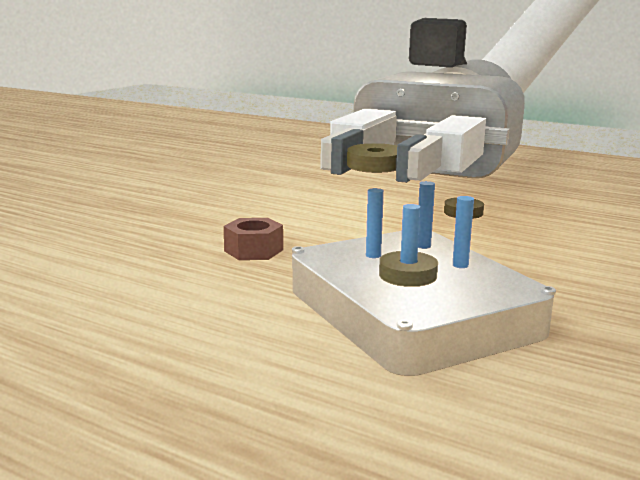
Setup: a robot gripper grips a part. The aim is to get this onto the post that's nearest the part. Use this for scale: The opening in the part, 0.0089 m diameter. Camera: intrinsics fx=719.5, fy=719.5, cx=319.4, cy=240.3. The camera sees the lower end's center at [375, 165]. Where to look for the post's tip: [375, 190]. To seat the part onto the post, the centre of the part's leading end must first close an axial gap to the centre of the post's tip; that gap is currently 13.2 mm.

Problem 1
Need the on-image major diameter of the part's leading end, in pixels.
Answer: 56 px
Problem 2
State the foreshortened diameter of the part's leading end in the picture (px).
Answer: 15 px
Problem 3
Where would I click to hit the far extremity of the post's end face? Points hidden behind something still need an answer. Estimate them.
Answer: [375, 188]
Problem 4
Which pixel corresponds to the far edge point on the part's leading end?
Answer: [375, 158]
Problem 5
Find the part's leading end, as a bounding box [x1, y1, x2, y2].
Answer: [347, 158, 403, 172]
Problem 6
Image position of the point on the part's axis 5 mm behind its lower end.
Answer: [375, 155]
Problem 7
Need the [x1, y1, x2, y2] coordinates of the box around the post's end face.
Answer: [367, 188, 383, 192]
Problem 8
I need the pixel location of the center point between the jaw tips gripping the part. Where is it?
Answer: [368, 160]
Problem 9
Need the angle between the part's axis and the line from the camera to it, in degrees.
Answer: 75°
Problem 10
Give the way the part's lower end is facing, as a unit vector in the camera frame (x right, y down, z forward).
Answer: [0.00, 0.93, 0.36]
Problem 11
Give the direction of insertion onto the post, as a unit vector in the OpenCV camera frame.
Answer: [-0.01, 0.94, 0.33]
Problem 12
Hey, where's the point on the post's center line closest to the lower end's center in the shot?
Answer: [376, 165]
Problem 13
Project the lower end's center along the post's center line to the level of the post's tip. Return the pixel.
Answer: [374, 190]
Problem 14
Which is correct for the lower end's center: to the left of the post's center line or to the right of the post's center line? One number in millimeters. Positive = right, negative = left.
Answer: -0.6
